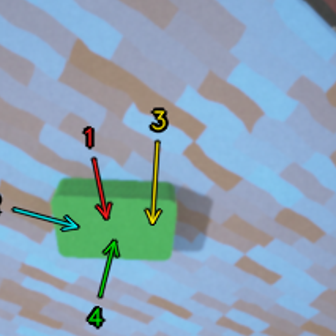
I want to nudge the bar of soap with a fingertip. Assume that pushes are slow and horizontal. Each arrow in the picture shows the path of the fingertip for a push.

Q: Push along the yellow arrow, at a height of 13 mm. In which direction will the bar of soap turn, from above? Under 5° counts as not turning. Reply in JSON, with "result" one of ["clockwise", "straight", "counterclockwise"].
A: {"result": "clockwise"}
